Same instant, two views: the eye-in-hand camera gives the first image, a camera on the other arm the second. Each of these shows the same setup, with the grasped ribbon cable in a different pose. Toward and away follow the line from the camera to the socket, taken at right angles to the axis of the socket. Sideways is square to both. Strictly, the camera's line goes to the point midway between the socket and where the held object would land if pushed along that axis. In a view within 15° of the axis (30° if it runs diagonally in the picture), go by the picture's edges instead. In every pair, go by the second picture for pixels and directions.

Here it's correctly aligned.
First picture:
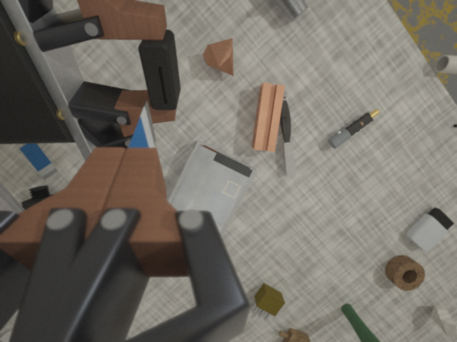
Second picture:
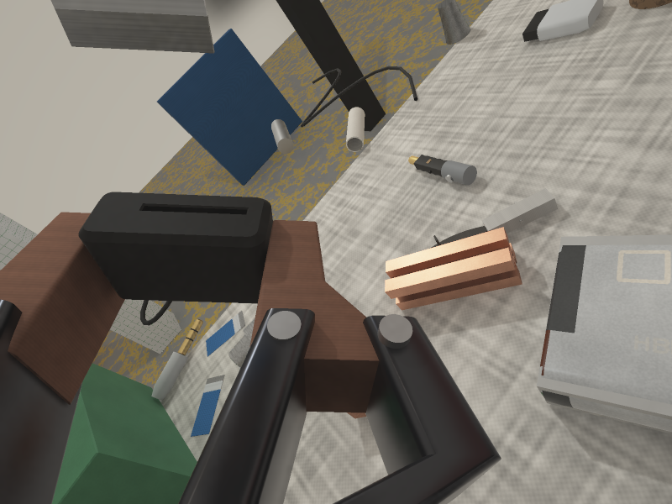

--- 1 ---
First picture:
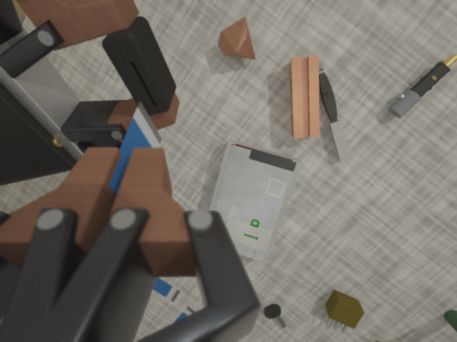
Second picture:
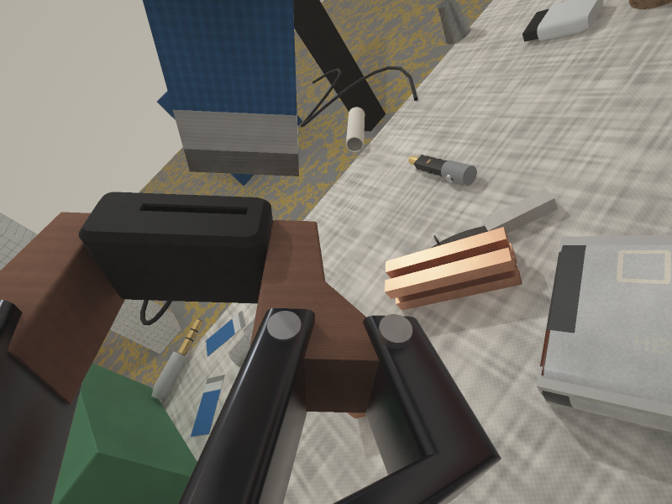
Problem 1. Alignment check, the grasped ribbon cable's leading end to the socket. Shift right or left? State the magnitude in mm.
Left, 9 mm

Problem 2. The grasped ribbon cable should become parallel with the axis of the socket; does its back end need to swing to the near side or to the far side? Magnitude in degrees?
Near side, 2 deg

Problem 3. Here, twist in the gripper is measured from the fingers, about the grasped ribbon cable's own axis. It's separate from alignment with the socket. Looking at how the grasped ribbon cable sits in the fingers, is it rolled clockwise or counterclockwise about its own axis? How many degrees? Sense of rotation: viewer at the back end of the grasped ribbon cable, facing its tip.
Counterclockwise, 16 deg

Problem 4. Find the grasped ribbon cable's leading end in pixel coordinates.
(244, 173)
